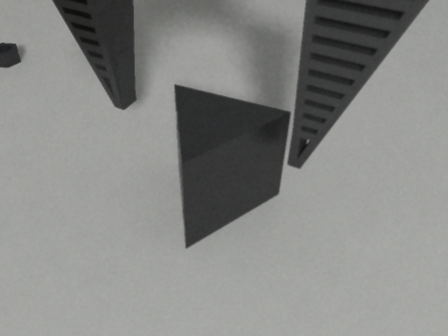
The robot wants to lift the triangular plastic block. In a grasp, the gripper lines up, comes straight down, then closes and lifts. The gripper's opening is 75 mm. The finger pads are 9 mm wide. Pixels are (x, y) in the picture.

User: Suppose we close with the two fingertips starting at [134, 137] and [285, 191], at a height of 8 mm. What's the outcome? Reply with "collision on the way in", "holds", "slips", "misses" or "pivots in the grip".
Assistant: holds
